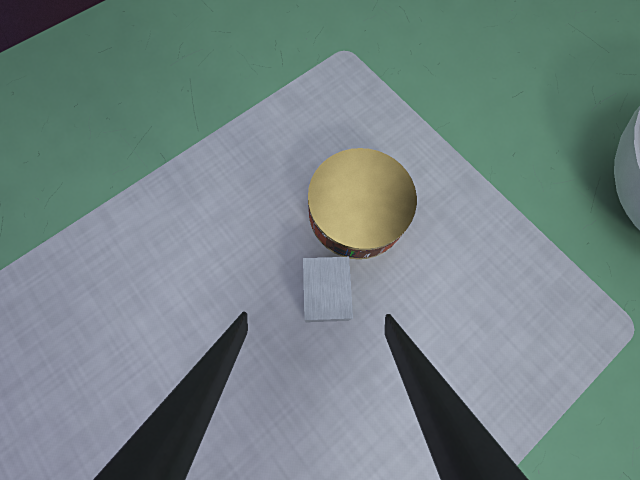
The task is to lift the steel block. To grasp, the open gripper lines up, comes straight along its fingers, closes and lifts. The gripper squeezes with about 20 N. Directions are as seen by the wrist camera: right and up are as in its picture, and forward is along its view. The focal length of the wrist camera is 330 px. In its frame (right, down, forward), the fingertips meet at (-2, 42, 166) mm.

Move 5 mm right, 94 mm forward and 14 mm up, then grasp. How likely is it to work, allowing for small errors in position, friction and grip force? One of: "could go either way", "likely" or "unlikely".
likely

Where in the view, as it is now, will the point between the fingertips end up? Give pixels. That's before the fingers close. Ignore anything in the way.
(323, 274)
